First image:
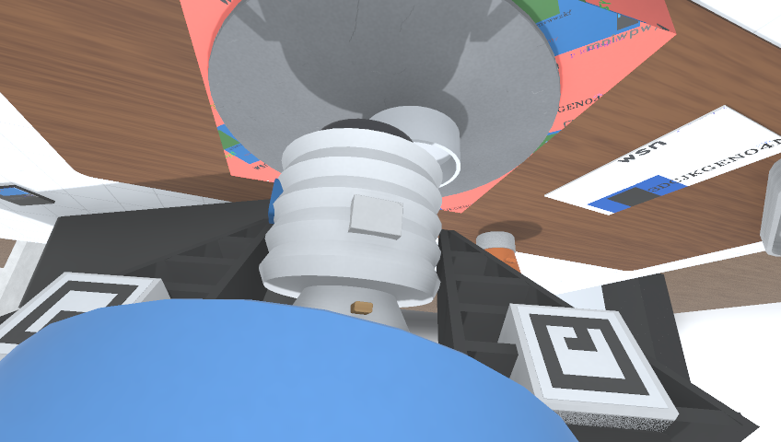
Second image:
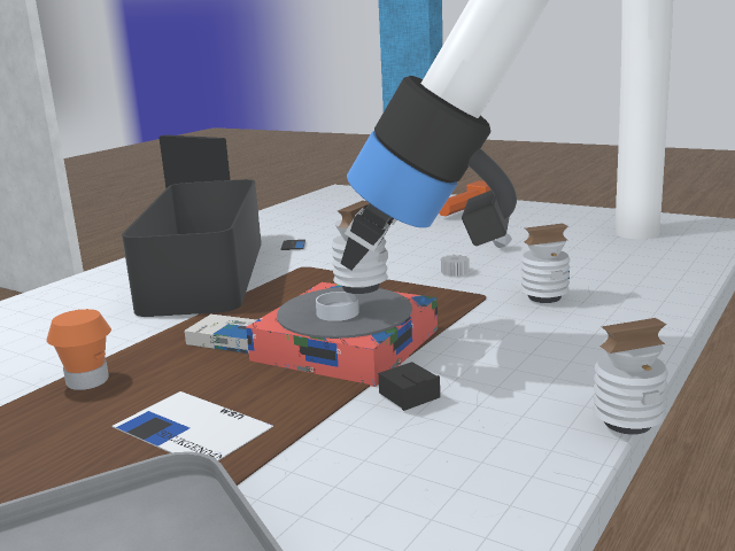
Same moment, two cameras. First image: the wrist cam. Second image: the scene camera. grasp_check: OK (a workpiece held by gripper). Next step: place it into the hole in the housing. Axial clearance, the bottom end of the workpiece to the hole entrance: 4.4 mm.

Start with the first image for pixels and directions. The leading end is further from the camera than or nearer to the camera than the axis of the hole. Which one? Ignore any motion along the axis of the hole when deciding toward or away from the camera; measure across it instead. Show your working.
The first image: leading end at [365, 150], hole at [409, 169]
The second image: leading end at [361, 288], hole at [336, 298]
Let g be the gap along the axis, d the offset away from the first image's camera, and s the offset to the right in the first image
s ≈ -12.5 mm
In the first image it looks -4.5 mm out along the axis: 0.86 g + 0.51 d + 0.03 s = -4.5
In the second image it looks 18.5 mm across the axis (right is positive): -0.95 d - 0.31 s = 18.5
Solving: g = 4.3 mm, d = -15.4 mm
Final answer: nearer
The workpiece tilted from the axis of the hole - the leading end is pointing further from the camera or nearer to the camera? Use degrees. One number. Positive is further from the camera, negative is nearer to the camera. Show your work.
If it were straight, the workpiece would be seen about 57° from end-on
It's seen about 58° from end-on
Its tail end leans 58 - 57 = 1° further from the camera, so its leading end points nearer to the camera
Final answer: -1
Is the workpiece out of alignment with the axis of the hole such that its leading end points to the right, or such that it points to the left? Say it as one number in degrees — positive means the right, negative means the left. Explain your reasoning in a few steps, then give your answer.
Leading end at [365, 150]
30 mm back along its center line: [353, 262]
If it were straight, that would be at [356, 262]
The difference has a component of 2.7 px to the left
At about 4.37 px/mm, that's 2.7 / 4.37 = 0.6 mm
Its tail end leans asin(0.6 / 30) = 1° that way, so its leading end points to the right
Final answer: 1
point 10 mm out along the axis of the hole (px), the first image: [408, 198]
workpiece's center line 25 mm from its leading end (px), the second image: [359, 255]
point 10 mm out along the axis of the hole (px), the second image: [335, 285]
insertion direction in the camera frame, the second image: [0.05, 0.95, 0.32]
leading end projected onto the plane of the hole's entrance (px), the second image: [361, 293]
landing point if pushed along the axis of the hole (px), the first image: [366, 136]
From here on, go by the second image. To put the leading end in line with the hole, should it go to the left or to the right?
left
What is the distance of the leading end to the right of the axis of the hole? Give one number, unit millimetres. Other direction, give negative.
18.3
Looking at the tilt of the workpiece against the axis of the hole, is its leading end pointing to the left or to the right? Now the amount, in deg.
0°
